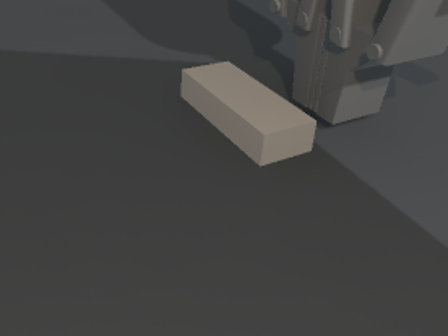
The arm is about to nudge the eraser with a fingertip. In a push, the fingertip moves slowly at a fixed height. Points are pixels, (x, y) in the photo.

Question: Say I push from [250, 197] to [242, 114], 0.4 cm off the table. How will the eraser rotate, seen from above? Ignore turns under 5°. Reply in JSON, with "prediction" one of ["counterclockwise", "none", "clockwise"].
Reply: {"prediction": "counterclockwise"}
